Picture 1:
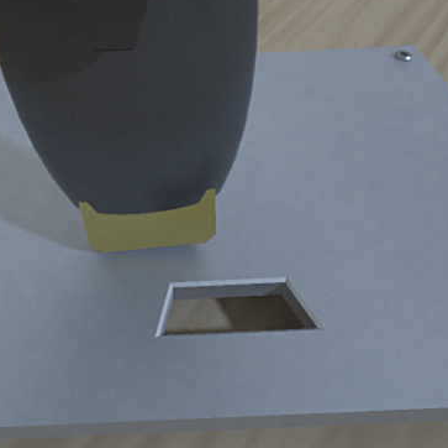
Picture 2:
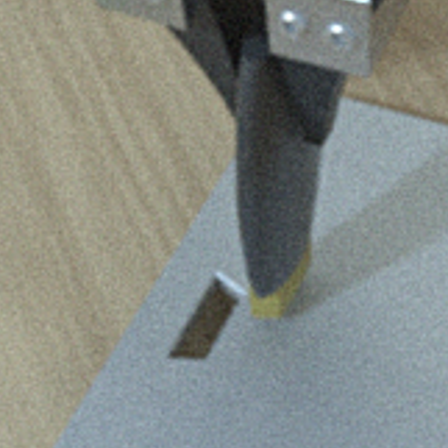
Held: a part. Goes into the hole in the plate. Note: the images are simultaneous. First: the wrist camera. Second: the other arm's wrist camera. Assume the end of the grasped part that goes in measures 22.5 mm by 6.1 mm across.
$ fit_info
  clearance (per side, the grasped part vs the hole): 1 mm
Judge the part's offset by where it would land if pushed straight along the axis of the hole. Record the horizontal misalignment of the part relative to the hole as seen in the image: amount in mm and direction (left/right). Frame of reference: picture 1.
15 mm left

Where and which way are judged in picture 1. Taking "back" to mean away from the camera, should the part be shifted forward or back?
forward

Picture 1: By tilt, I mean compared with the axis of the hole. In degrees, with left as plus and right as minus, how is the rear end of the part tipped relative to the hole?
+4°

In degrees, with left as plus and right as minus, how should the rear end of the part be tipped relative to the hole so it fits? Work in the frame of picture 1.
-4°
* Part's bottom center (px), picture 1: (152, 235)
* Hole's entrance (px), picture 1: (233, 305)
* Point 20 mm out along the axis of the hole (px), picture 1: (245, 230)
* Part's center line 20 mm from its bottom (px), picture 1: (142, 160)
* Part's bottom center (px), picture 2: (283, 292)
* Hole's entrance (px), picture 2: (208, 319)
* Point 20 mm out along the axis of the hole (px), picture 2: (199, 264)
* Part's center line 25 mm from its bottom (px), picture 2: (282, 215)
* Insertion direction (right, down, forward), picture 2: [0.05, 0.60, 0.80]
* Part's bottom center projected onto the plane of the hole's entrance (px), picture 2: (283, 296)
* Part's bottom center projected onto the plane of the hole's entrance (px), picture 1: (152, 240)
